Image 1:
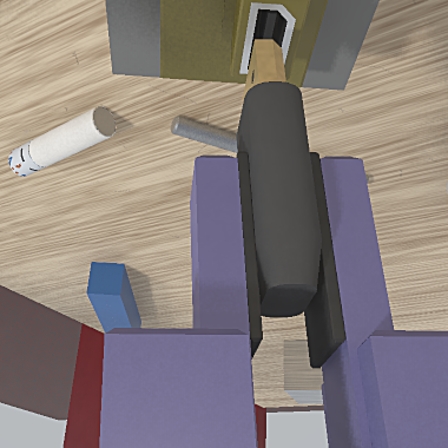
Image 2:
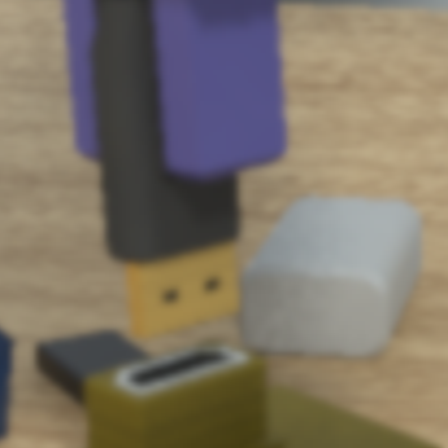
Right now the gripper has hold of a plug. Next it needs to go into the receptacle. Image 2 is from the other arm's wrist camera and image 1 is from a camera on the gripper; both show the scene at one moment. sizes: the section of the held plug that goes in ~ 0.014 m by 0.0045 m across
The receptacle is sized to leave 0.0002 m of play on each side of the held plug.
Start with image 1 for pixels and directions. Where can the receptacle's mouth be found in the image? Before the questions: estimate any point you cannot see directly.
(267, 41)

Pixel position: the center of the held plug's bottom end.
(262, 68)

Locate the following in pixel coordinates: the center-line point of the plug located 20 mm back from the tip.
(273, 176)

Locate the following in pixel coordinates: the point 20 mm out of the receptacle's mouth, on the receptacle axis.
(266, 143)

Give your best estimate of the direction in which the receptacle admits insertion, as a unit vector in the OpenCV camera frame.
[0.10, -0.86, 0.50]

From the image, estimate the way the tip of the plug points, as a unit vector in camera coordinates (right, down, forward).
[0.01, -0.86, 0.51]

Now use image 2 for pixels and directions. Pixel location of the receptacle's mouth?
(177, 367)

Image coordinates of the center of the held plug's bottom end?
(181, 323)

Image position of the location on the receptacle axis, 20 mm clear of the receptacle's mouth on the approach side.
(173, 202)

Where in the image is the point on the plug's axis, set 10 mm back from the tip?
(174, 239)

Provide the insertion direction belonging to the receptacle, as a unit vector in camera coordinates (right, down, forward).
[-0.01, 0.97, 0.25]

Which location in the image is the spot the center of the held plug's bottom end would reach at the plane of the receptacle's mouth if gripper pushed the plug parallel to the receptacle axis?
(182, 368)

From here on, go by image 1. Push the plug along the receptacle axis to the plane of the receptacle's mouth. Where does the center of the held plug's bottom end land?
(262, 42)

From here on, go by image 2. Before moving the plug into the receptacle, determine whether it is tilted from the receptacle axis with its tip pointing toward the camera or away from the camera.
toward

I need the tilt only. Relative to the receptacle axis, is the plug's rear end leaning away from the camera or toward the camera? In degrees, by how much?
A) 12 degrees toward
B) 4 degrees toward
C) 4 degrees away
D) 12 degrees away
C

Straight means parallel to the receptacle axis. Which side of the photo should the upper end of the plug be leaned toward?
The right.

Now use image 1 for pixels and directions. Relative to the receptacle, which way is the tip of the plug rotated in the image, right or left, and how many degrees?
Left, 5 degrees
